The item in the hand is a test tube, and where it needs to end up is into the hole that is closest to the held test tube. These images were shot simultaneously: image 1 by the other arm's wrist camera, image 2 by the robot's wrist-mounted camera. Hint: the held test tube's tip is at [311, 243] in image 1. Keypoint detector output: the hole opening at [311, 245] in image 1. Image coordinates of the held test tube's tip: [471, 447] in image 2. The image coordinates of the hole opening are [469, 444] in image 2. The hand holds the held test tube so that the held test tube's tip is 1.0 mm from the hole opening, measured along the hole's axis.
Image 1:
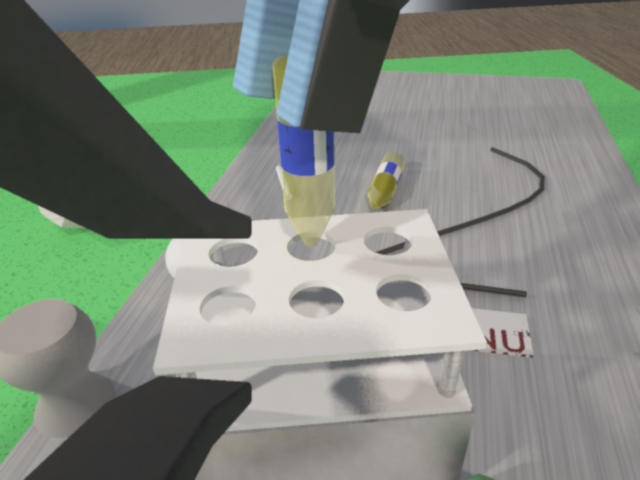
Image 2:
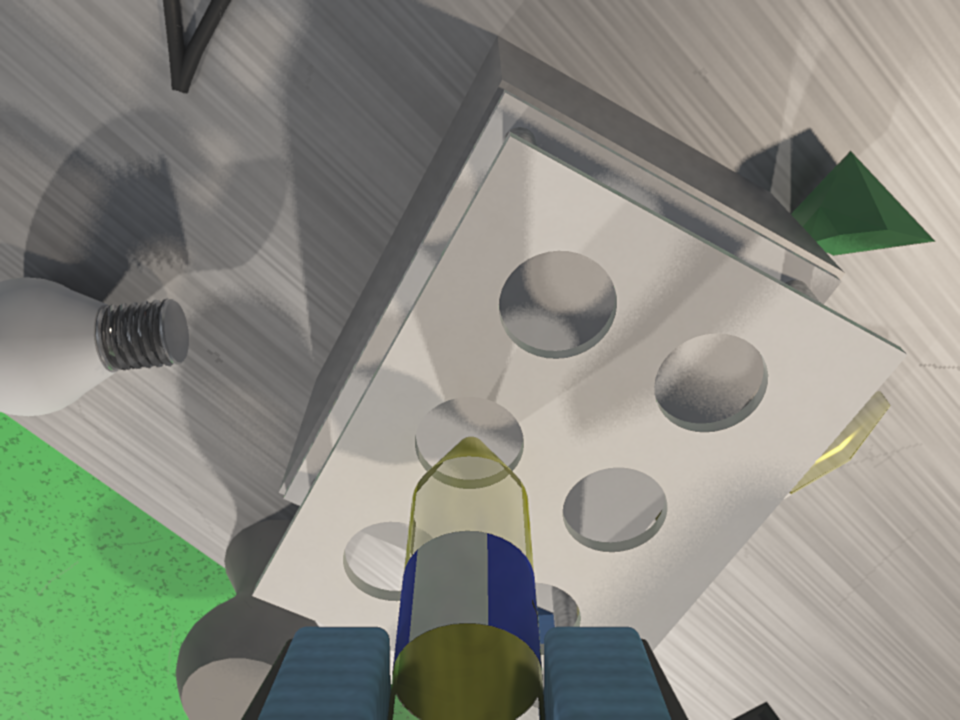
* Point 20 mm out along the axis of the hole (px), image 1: [308, 191]
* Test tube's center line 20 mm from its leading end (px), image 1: [309, 188]
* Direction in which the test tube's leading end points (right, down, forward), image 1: [0.03, 0.81, 0.59]
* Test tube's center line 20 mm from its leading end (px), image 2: [469, 537]
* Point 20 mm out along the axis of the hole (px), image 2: [467, 532]
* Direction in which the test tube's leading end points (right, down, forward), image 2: [0.00, -0.46, 0.89]
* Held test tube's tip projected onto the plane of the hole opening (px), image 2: [471, 443]
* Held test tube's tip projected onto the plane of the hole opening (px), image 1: [311, 246]
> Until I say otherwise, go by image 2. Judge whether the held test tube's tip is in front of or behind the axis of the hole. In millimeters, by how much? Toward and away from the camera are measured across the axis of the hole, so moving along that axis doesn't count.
0 mm
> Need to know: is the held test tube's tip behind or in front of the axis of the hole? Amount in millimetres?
0 mm
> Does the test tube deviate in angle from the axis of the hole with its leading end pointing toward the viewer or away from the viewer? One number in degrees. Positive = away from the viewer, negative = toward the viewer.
0
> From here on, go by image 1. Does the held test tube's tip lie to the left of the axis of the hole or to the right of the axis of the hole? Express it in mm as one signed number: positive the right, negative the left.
0
